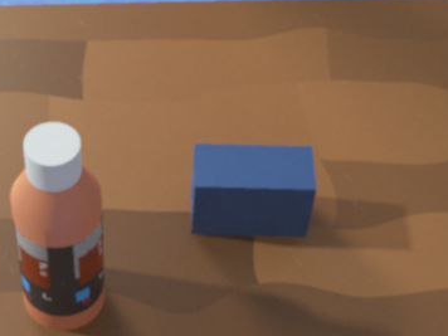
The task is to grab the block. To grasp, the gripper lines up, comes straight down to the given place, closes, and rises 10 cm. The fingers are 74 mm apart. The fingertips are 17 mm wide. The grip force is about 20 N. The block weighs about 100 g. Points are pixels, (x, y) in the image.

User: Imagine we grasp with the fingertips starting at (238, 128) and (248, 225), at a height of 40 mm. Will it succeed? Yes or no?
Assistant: Yes
